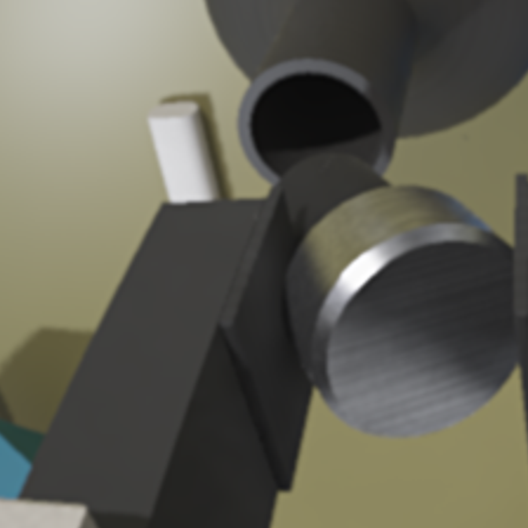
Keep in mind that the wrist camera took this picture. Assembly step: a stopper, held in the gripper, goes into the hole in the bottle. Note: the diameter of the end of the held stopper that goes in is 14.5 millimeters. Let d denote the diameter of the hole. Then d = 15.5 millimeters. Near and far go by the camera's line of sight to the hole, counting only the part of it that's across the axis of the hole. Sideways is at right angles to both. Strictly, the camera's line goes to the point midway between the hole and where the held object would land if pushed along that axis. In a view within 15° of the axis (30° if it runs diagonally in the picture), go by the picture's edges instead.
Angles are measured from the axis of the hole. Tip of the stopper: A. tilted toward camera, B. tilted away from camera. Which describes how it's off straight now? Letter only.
B
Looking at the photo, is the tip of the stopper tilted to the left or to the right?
To the left.
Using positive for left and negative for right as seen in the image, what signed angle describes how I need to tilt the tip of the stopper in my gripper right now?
-24°
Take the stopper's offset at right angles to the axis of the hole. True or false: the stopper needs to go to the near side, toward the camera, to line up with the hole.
True
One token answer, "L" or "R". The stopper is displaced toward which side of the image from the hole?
R
